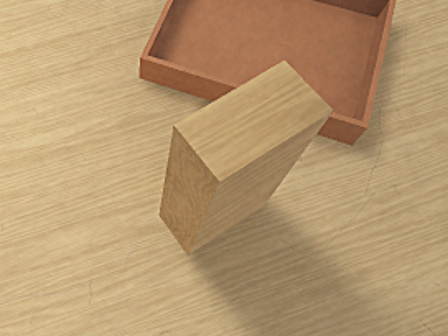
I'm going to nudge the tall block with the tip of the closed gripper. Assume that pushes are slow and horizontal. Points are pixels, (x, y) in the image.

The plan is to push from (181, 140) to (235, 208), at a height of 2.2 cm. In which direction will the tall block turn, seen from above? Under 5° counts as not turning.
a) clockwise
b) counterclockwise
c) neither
a
